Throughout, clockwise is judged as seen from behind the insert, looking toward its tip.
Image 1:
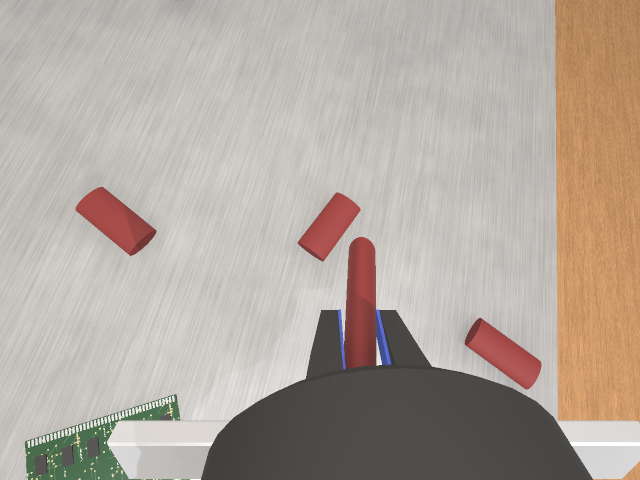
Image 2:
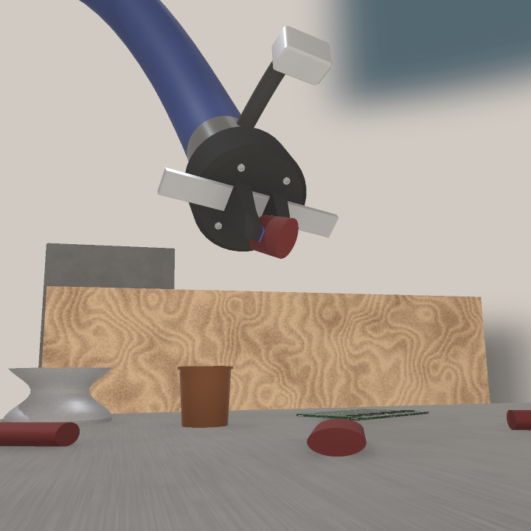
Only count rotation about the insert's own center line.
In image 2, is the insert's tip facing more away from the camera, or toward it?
Toward
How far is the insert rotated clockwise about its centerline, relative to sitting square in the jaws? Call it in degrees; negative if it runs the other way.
-8
